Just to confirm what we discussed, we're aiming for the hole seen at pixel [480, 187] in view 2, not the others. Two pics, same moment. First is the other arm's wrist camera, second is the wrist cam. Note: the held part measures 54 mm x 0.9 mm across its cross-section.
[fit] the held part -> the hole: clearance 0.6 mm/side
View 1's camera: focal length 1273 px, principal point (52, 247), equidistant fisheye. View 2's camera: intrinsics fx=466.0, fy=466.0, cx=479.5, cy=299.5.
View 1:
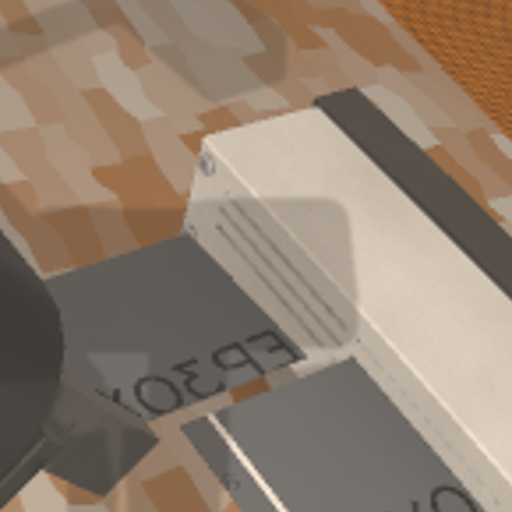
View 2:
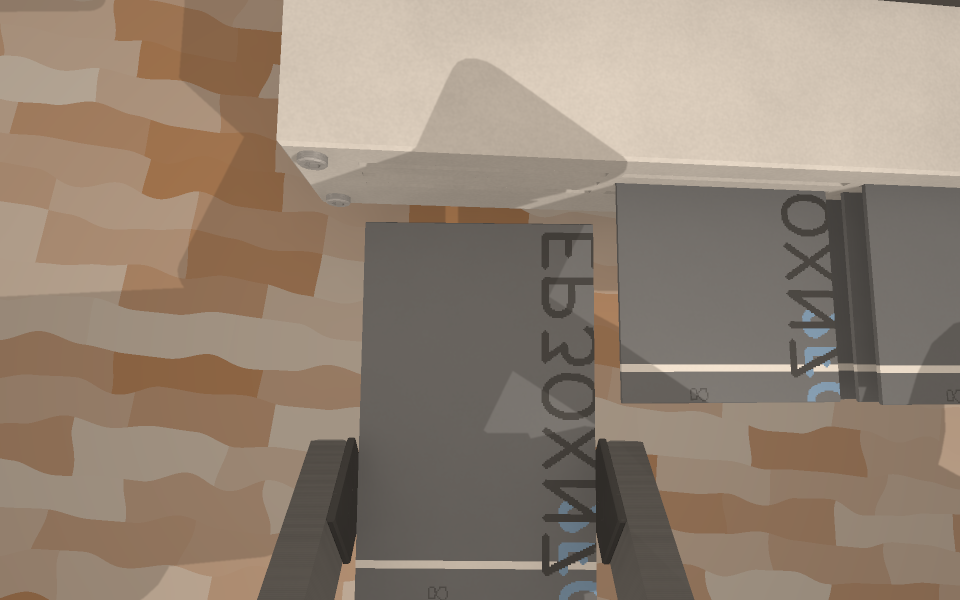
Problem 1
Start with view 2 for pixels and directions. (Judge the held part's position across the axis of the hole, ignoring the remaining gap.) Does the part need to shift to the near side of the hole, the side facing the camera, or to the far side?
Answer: far

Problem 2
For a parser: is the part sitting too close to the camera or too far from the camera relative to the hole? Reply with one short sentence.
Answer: It is too close to the camera.

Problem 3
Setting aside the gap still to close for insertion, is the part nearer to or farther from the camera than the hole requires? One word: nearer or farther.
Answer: nearer
